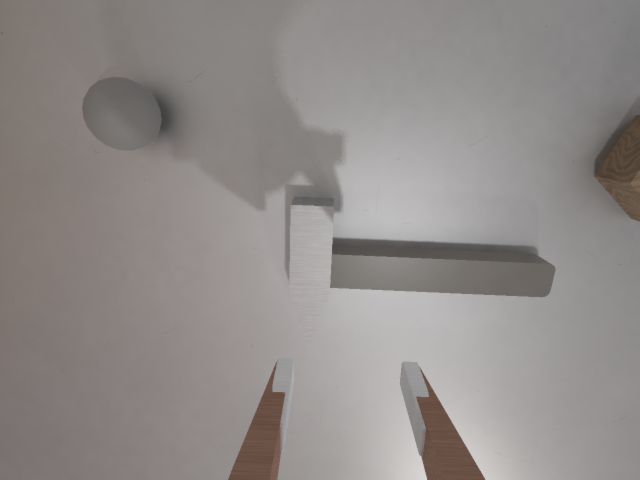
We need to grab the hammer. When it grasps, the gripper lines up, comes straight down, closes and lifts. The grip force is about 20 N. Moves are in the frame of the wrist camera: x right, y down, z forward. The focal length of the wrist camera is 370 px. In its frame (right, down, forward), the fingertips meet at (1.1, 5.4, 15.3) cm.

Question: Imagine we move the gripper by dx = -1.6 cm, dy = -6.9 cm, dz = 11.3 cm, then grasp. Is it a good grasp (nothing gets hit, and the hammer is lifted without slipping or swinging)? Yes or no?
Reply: Yes
